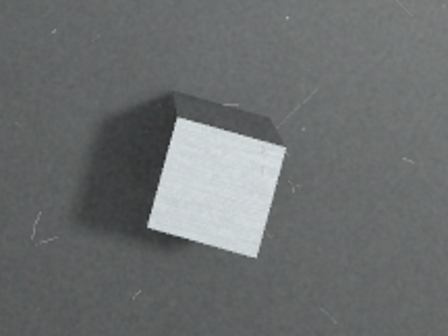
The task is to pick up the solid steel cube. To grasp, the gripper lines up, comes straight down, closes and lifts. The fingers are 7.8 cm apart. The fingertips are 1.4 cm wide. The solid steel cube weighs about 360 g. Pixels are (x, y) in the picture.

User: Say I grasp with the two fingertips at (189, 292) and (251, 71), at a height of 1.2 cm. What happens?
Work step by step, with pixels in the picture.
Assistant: Way in: clear.
The fingers overlap it by 2.4 cm from their tips.
Width at the pads: 3.6 cm
Once gripped, the pads press on it head-on.
Weight: about 360 g
Center of mass: (212, 169), 0.5 cm horizontally from the middle of where it's gripped
The pads can hold that.
Answer: It's held firmly, and lifts cleanly.
